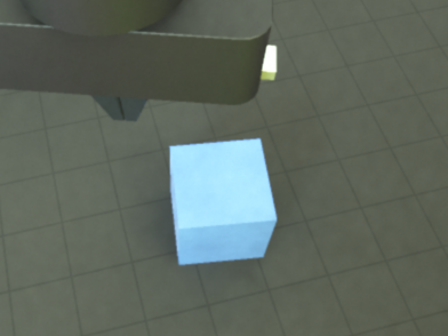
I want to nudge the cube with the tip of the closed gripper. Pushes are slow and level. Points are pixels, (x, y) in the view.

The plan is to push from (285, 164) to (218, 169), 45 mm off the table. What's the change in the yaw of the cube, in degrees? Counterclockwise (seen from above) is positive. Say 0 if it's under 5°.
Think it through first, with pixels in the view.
In the view, it goes mostly left.
The center of mass is at (218, 203). Projected to the push's height, it's at (219, 193).
The push's line passes above the center of mass.
Pushing left, above the center of mass, turns it counterclockwise.
Answer: 35
